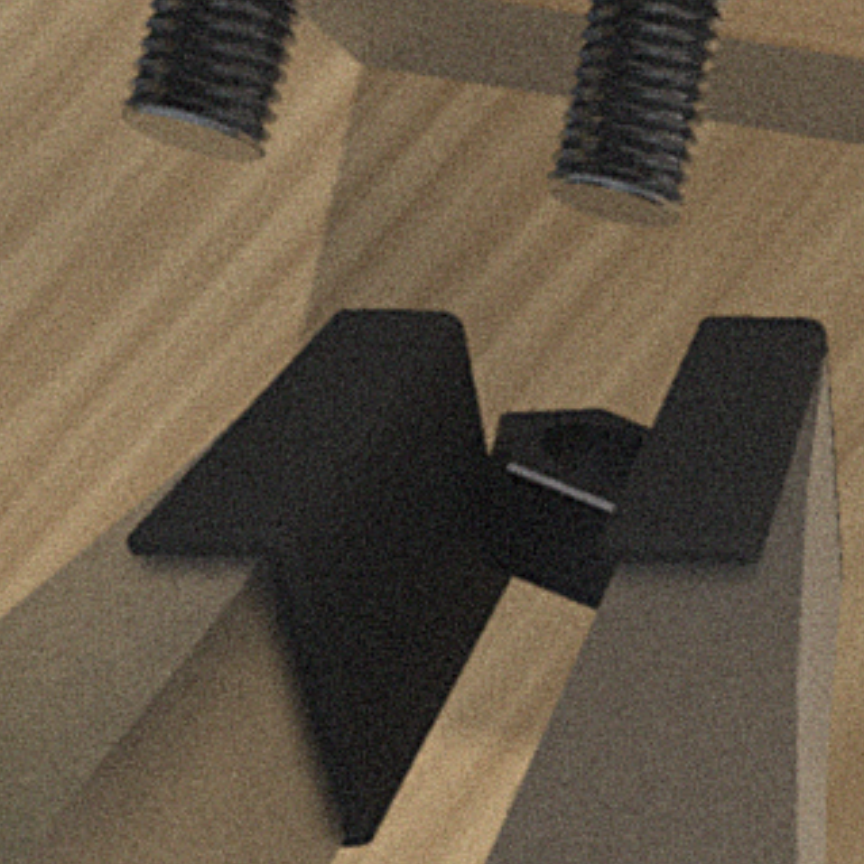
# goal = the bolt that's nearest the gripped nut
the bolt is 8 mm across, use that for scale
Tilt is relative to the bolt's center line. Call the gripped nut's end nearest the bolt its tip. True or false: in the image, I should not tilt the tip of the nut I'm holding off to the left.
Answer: False

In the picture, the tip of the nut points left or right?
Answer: right

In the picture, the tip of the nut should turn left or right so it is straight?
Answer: left

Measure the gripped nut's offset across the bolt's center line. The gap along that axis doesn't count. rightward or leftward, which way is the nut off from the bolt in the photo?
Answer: rightward

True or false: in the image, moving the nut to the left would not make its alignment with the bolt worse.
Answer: True

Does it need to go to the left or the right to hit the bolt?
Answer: left

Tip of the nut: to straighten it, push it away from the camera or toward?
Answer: Away

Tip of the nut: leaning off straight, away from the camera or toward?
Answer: Toward

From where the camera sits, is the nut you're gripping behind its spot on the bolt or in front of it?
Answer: Behind

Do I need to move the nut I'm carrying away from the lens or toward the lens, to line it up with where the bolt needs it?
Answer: I need to move it toward the lens.
